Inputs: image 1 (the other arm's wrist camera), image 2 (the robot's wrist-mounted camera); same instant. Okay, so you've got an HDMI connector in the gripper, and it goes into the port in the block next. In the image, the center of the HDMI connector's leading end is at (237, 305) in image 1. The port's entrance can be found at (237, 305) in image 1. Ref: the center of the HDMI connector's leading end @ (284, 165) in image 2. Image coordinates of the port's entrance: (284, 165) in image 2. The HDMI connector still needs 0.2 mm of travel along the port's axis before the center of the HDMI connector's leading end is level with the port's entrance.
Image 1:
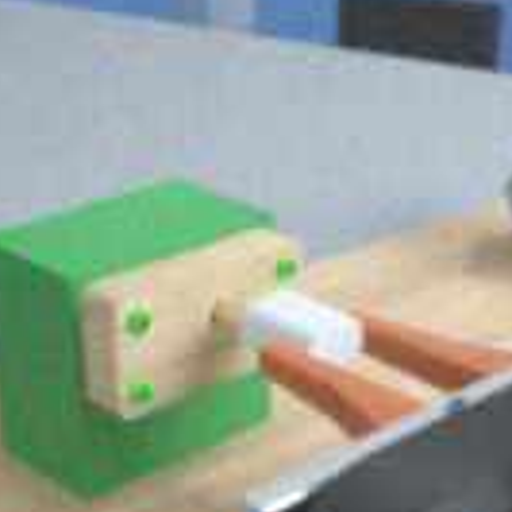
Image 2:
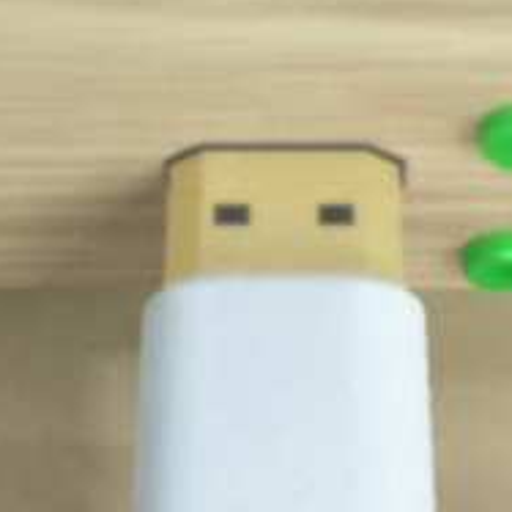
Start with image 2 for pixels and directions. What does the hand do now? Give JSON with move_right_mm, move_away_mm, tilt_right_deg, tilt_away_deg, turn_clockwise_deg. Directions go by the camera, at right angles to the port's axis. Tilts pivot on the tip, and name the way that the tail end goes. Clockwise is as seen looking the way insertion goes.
{"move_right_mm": 0.0, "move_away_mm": 0.2, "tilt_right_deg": 0, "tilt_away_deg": 0, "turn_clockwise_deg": 0}
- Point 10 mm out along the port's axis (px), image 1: (268, 319)
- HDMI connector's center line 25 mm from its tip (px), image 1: (318, 341)
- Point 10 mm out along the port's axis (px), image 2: (284, 327)
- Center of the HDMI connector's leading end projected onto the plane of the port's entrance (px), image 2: (284, 163)
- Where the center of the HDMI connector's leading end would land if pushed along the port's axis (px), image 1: (237, 304)
